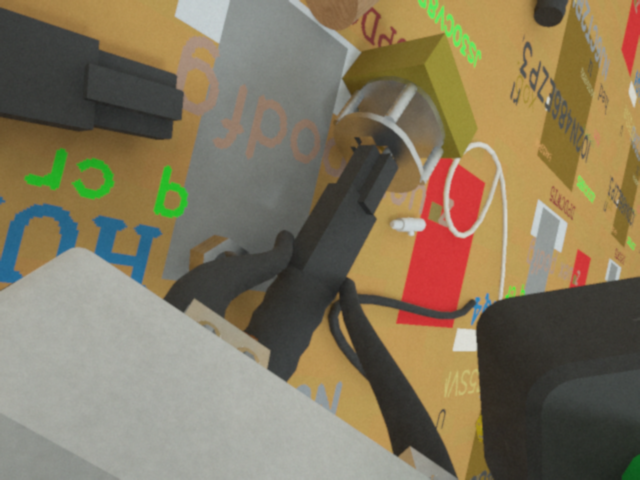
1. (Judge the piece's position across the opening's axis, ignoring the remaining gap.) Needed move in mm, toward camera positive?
-3 mm
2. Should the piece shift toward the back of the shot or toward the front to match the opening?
Toward the back
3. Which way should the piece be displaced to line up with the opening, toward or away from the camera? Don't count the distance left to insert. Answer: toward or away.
away
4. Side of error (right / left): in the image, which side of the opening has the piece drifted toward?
Right
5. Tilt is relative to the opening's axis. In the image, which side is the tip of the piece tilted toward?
Left
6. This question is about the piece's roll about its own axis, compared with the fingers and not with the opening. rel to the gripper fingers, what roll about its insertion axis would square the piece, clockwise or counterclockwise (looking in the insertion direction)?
counterclockwise
